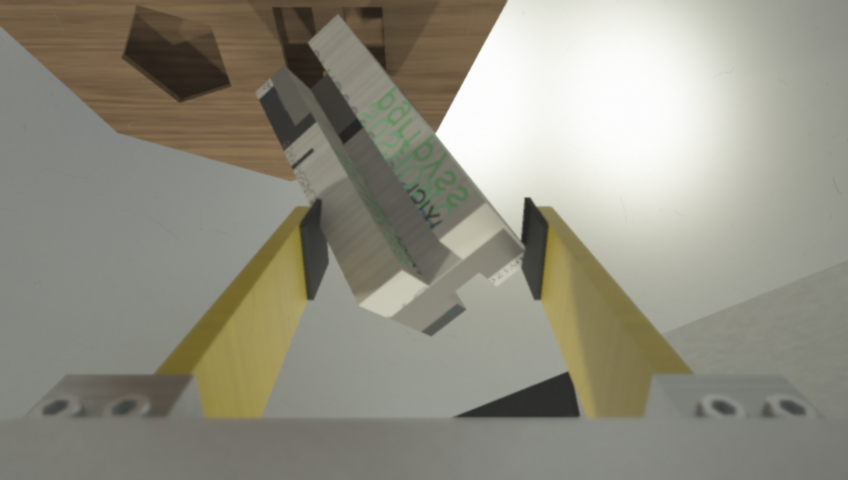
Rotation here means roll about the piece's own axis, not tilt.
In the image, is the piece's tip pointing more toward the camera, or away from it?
Away
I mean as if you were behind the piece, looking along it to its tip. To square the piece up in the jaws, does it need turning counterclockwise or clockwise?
Clockwise
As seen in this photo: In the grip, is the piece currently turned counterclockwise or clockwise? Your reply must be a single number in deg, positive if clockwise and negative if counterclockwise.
-31
